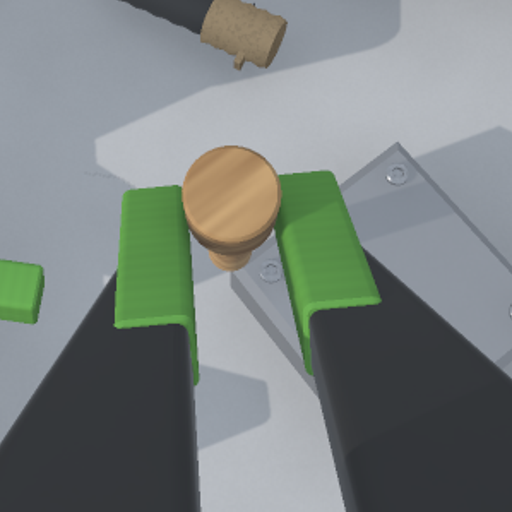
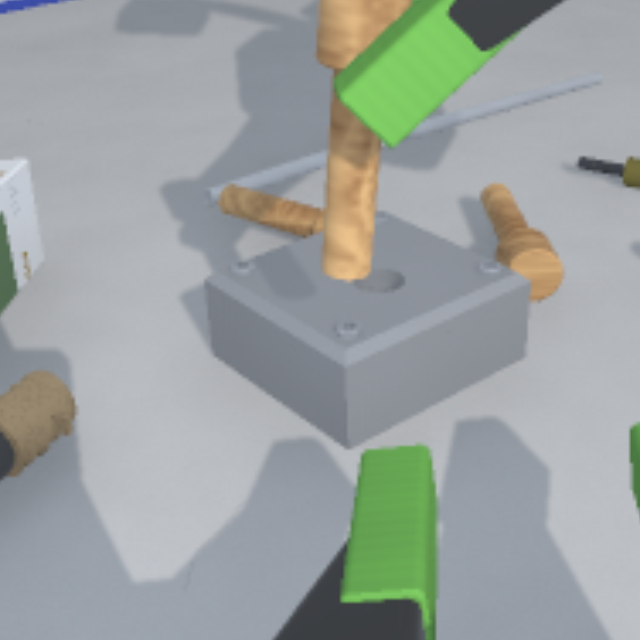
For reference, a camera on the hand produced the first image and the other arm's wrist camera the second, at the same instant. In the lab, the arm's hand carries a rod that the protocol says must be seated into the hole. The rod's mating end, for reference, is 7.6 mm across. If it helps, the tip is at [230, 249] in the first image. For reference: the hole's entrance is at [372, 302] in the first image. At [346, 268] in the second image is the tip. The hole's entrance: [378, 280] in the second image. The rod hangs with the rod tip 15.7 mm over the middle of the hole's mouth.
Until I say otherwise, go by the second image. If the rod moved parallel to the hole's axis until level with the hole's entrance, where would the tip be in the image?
[349, 356]
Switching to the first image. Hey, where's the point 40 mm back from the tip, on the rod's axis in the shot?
[231, 199]
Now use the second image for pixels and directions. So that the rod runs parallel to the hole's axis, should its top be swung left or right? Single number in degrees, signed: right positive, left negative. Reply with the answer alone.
-5
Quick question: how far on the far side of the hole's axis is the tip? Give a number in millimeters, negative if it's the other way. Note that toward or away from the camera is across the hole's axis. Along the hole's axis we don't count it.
-26
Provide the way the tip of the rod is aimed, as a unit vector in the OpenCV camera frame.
[-0.11, 0.83, 0.55]
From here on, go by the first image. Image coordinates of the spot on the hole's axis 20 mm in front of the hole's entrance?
[389, 279]
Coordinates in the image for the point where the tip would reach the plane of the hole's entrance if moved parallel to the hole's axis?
[230, 270]
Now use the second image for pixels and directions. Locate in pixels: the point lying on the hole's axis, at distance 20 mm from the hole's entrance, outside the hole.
[377, 178]
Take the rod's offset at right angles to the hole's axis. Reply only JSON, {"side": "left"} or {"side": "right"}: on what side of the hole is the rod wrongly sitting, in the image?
{"side": "left"}
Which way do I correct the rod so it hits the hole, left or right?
right
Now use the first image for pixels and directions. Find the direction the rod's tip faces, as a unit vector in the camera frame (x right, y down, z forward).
[0.05, 0.27, 0.96]
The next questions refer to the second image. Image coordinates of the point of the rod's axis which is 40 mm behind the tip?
[365, 9]
